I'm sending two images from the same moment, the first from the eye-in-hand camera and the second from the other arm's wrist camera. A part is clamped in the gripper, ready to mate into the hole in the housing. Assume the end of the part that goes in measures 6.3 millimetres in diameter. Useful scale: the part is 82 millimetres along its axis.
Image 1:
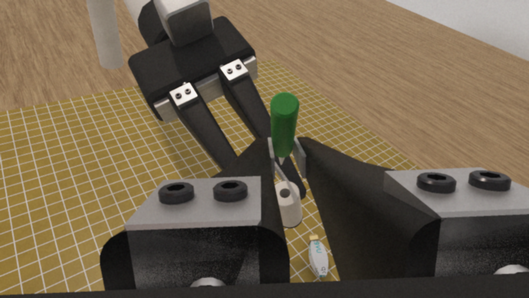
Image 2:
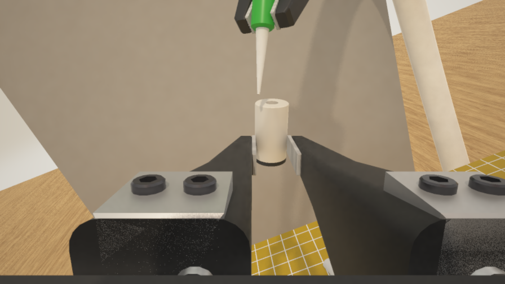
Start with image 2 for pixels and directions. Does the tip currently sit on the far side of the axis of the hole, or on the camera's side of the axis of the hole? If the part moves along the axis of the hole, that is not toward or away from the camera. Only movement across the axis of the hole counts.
Camera's side

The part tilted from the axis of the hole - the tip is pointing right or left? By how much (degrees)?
Left, 3 degrees

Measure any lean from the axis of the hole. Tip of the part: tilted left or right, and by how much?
Left by 3°

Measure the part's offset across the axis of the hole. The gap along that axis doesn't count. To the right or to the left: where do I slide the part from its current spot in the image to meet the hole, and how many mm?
To the right, 7 mm

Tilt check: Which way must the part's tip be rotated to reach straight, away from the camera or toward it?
The tip must be rotated 20° away from the camera.

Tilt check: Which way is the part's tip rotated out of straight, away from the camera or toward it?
The tip is rotated 20° toward the camera.
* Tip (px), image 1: [281, 163]
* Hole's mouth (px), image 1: [284, 193]
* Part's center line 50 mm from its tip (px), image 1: [283, 135]
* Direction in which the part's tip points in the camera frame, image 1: [0.04, 0.32, 0.95]
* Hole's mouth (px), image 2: [271, 102]
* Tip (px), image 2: [258, 94]
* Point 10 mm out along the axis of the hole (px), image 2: [272, 83]
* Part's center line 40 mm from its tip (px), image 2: [263, 8]
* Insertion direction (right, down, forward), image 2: [0.00, 0.92, 0.39]
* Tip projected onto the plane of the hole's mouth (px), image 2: [258, 110]
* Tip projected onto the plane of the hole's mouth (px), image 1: [282, 170]
